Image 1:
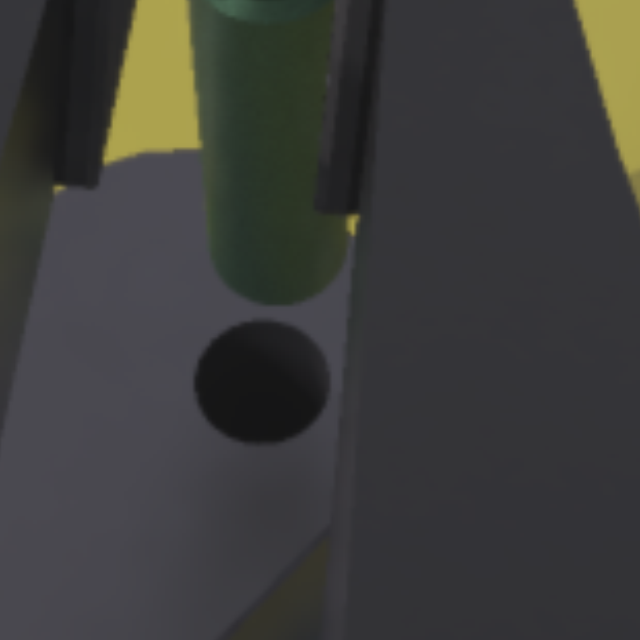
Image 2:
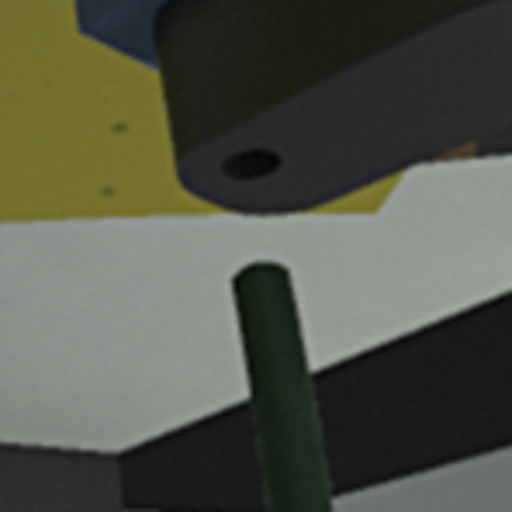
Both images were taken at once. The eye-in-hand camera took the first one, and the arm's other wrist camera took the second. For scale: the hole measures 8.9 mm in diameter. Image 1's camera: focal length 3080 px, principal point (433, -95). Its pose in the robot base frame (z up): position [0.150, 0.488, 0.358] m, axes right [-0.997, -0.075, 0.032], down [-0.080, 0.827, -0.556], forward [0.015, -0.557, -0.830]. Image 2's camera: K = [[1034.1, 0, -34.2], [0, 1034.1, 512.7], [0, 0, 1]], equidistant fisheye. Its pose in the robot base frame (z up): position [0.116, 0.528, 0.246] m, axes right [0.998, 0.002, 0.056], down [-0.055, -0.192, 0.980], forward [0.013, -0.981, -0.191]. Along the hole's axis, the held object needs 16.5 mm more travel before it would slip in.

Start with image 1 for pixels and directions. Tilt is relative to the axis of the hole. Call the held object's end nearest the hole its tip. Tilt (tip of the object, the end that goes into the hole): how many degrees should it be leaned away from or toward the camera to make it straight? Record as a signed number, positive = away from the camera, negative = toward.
-7°
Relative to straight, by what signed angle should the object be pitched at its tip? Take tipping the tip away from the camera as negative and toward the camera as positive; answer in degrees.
+7°
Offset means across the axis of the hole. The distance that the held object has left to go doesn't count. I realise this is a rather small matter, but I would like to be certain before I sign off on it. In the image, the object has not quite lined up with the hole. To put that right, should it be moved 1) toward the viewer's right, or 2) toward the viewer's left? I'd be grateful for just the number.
2
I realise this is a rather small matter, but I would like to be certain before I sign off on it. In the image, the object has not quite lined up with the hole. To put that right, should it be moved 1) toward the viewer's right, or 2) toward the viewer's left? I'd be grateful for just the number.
2
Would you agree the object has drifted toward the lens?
No
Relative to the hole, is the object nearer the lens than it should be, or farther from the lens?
Farther
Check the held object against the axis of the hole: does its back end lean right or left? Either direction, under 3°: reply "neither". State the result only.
neither
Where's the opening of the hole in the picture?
(262, 381)
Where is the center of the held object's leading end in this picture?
(278, 244)
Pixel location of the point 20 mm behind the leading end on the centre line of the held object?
(274, 116)
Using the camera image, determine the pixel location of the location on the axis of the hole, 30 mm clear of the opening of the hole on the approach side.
(254, 157)
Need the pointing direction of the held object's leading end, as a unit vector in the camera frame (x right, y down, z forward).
[-0.03, 0.45, 0.89]
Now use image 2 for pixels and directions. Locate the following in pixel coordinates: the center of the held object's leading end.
(259, 273)
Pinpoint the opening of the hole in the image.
(251, 164)
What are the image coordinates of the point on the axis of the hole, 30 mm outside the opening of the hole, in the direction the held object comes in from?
(284, 360)
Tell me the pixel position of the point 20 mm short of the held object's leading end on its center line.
(283, 404)
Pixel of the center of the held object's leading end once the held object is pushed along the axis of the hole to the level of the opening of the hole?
(241, 170)
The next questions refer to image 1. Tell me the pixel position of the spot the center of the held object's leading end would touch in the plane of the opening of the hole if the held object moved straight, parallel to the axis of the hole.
(281, 361)
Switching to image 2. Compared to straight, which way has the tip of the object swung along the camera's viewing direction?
Away from the camera
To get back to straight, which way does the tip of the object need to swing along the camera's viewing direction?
Toward the camera
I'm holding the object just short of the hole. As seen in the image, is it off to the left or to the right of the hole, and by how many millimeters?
To the left, 2 mm
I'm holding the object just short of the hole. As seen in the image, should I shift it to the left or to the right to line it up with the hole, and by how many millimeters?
To the right, 2 mm
